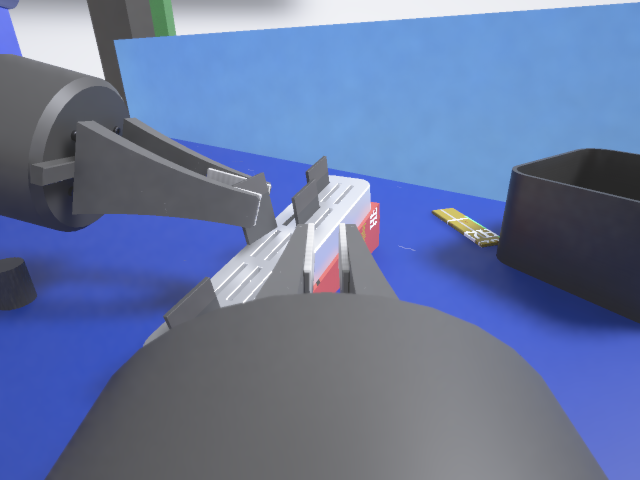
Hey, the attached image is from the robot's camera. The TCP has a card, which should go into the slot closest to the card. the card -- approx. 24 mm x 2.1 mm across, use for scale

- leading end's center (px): (262, 235)
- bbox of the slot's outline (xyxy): [250, 230, 280, 256]
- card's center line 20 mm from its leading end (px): (253, 200)
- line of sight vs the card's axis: 71.3°
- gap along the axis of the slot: 4 mm
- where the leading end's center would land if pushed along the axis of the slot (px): (264, 241)
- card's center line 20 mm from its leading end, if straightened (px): (255, 203)
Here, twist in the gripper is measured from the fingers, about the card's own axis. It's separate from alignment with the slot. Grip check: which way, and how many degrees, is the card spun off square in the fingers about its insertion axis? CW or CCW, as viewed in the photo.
CW 27.7°
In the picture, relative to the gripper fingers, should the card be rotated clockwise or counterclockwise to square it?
It should be rotated counterclockwise.
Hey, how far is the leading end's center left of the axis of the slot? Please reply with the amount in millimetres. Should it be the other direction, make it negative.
+1
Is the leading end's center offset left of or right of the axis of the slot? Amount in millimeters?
1 mm left
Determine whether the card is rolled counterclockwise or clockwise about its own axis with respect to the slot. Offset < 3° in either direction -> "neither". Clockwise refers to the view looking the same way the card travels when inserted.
neither
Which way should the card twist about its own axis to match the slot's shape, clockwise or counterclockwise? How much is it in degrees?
1.2° counterclockwise
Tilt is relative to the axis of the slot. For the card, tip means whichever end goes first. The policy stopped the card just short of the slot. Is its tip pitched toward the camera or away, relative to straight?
Its tip is pitched toward the camera.
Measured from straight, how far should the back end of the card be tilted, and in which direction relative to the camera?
14.2°, toward the camera
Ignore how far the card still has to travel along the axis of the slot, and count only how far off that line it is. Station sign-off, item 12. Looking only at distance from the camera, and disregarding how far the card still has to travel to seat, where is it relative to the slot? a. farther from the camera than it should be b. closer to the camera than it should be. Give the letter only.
a
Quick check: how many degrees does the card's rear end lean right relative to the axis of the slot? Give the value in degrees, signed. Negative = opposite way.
-1.3
